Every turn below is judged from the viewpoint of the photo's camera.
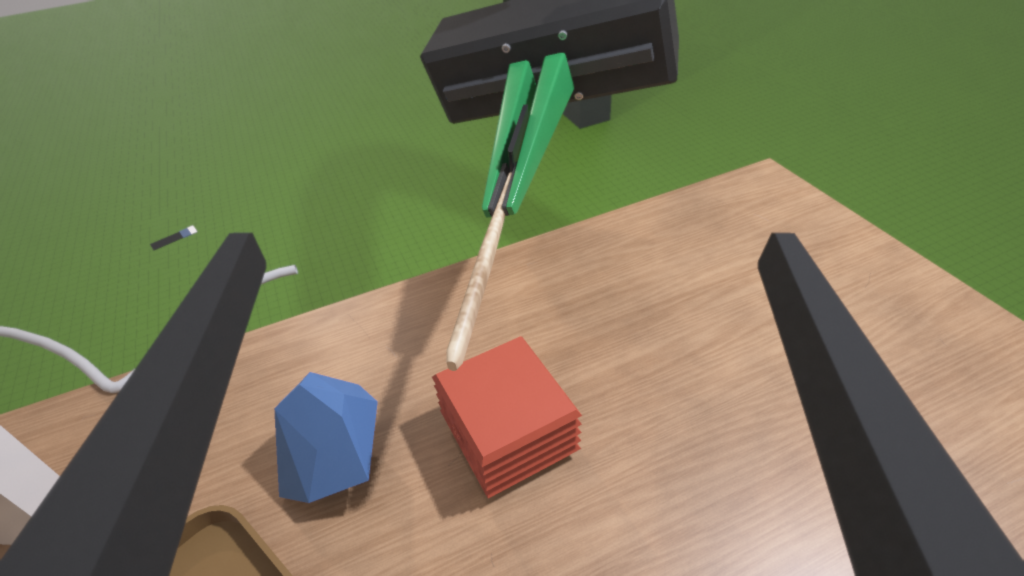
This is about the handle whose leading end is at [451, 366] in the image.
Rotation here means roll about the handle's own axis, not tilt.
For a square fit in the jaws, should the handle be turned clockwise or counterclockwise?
Counterclockwise
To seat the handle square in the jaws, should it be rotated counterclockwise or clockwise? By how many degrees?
Counterclockwise, 16 degrees
